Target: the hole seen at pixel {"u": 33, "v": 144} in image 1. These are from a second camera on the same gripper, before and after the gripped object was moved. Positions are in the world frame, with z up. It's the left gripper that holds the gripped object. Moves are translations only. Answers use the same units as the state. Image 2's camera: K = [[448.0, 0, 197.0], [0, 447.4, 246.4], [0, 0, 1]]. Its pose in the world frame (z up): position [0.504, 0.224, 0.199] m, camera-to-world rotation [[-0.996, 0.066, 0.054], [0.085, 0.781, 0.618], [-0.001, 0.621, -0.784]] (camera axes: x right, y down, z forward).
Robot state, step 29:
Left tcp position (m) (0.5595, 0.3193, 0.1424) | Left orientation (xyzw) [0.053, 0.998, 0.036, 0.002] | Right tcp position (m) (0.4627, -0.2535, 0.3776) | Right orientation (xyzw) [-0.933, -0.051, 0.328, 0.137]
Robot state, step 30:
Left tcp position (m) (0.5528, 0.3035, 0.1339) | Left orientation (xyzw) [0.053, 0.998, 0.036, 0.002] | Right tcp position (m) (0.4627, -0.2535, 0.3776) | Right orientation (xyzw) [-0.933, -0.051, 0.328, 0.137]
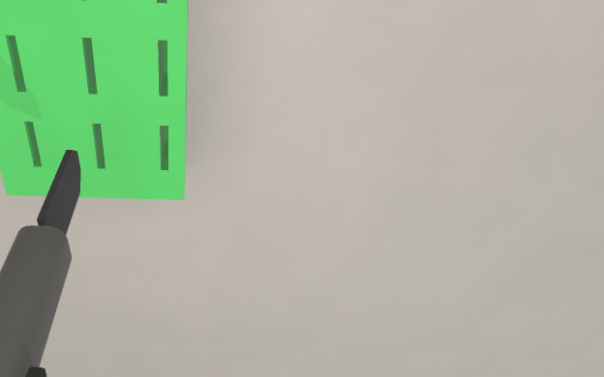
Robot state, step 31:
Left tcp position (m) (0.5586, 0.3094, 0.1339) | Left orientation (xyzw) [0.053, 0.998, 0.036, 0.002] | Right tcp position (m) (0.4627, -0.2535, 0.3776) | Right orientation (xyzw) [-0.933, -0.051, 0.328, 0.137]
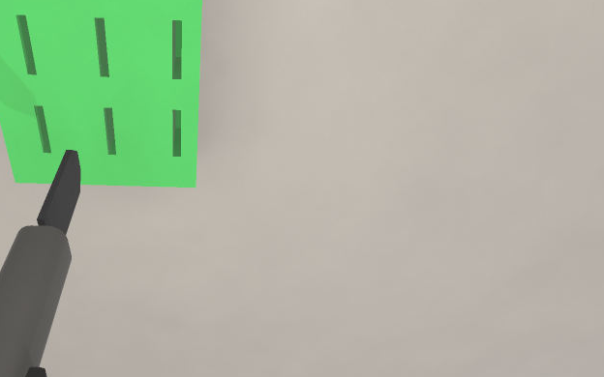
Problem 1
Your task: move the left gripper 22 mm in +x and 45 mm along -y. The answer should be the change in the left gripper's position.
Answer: (0.0220, -0.0450, 0.0000)
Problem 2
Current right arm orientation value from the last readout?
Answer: [-0.933, -0.051, 0.328, 0.137]
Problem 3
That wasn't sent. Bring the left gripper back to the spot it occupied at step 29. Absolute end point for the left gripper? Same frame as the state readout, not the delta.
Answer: (0.5595, 0.3193, 0.1424)
